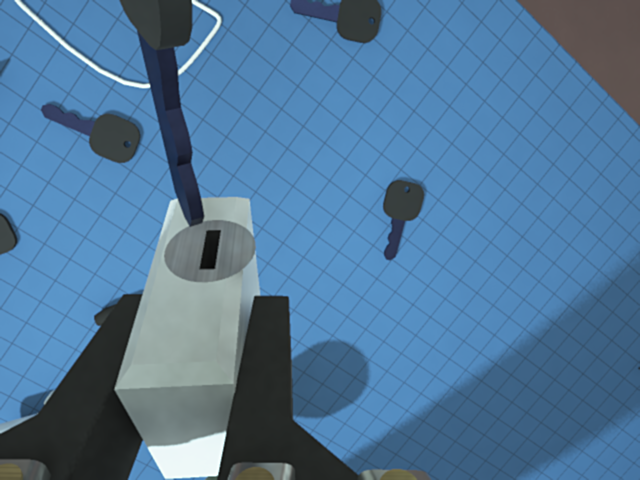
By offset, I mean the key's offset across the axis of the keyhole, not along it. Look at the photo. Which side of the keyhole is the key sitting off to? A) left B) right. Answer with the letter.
A

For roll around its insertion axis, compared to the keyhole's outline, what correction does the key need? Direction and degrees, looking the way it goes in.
Clockwise 27°
